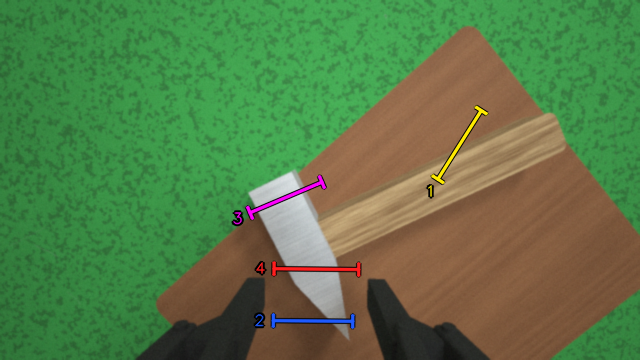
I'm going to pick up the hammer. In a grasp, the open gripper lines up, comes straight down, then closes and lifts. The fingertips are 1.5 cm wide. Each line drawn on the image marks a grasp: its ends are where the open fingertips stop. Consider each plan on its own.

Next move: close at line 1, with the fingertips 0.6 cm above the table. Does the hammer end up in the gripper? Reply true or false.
false

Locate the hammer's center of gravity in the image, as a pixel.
[315, 235]

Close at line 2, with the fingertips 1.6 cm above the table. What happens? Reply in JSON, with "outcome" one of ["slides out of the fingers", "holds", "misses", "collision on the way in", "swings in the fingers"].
{"outcome": "swings in the fingers"}
